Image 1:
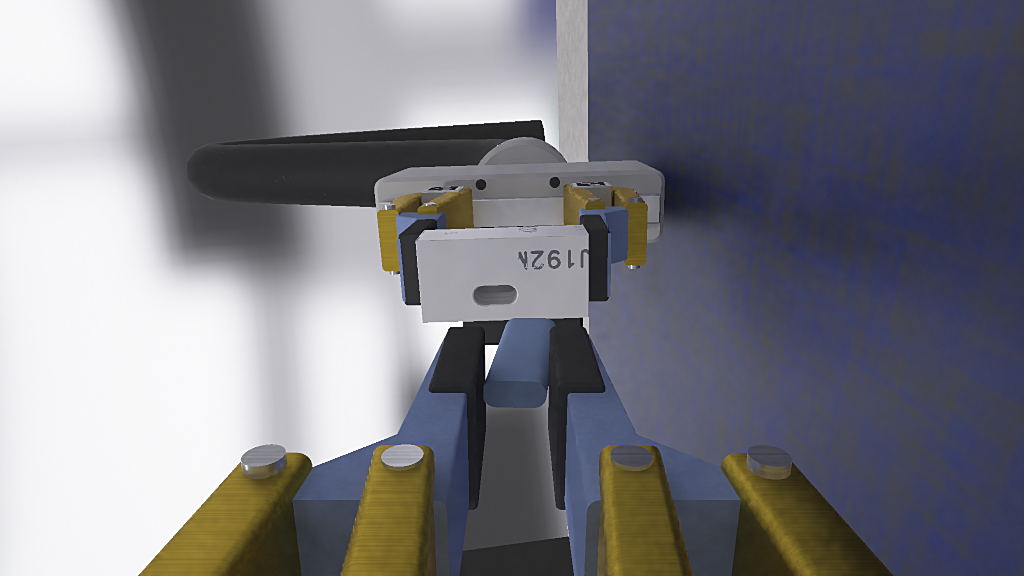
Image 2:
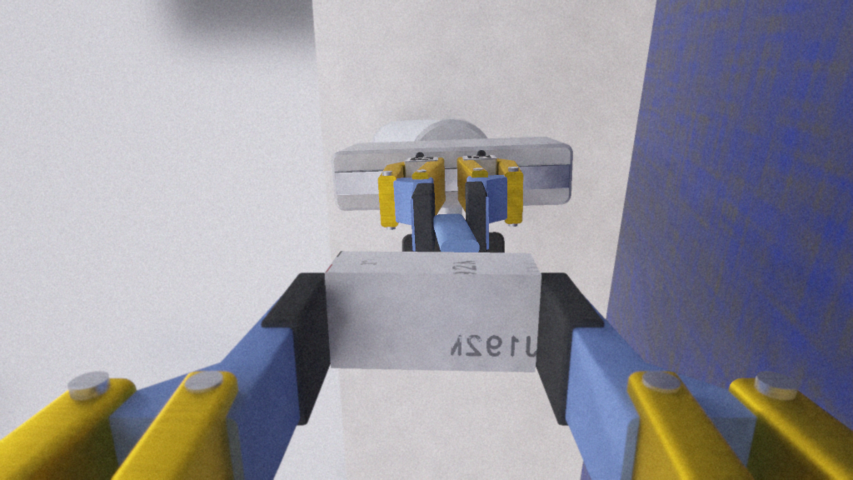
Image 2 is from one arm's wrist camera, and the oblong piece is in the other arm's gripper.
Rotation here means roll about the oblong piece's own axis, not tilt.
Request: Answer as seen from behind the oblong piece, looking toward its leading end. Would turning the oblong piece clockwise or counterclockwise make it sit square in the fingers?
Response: Clockwise

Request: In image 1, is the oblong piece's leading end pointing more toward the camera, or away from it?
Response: Away
